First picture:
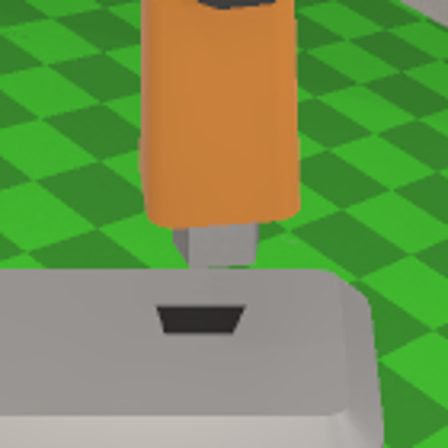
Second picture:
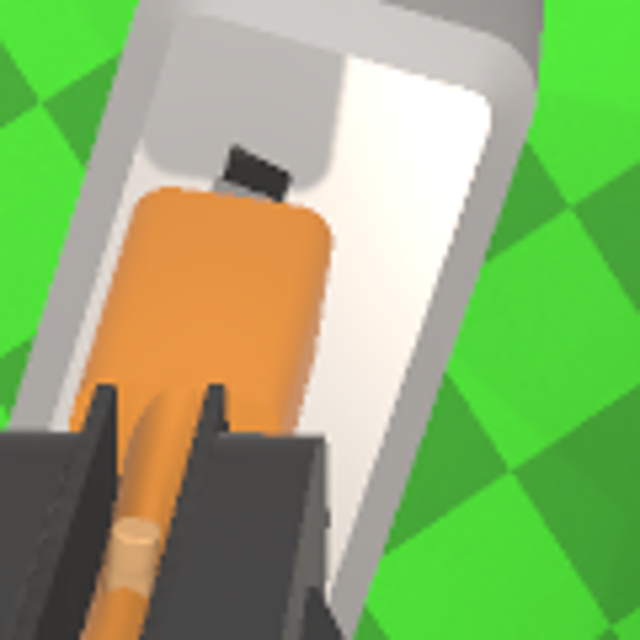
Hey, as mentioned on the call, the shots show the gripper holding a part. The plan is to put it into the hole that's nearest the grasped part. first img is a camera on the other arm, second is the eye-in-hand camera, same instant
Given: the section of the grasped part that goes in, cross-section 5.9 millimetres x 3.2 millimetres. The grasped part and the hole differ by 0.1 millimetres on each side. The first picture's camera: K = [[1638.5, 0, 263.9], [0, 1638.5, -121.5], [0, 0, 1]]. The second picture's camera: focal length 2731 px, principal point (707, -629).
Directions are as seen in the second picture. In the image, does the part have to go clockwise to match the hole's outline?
Yes.

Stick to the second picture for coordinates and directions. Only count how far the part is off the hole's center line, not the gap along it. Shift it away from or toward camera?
Away

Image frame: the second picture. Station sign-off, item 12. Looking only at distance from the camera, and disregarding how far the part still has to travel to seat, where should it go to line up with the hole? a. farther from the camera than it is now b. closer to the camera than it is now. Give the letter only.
a

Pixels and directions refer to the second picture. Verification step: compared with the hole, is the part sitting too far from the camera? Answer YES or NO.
NO
